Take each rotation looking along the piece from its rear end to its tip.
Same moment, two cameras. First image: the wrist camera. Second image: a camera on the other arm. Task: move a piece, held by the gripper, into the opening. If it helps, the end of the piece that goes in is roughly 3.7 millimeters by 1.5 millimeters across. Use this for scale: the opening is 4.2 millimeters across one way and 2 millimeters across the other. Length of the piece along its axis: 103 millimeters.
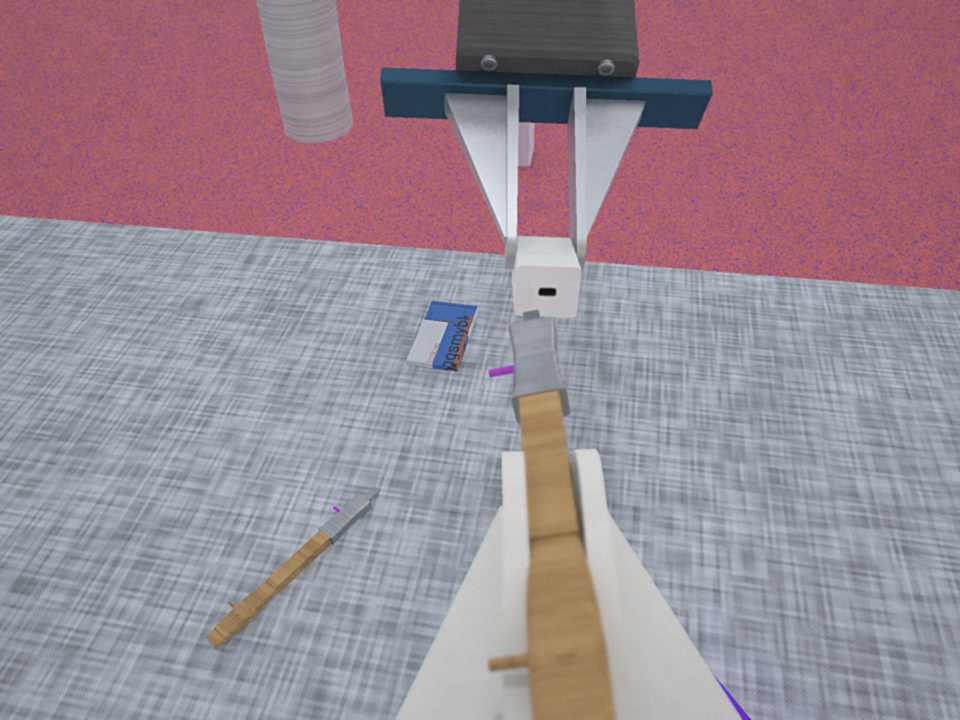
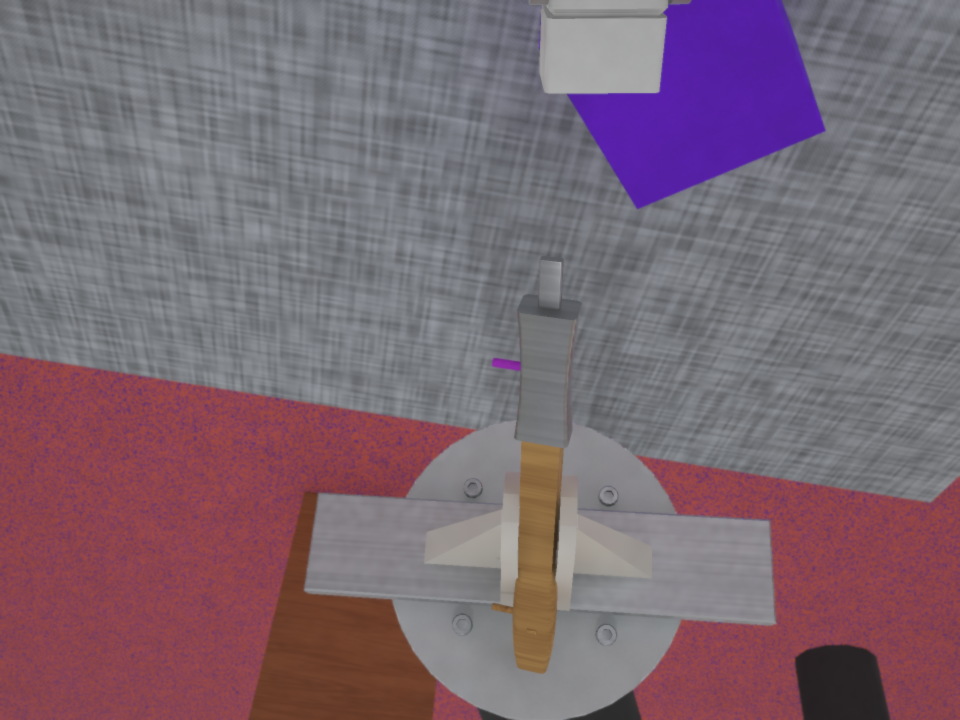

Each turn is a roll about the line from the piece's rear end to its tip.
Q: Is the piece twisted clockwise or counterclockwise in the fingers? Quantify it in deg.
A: Counterclockwise, 10°

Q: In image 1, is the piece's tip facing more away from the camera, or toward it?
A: Away
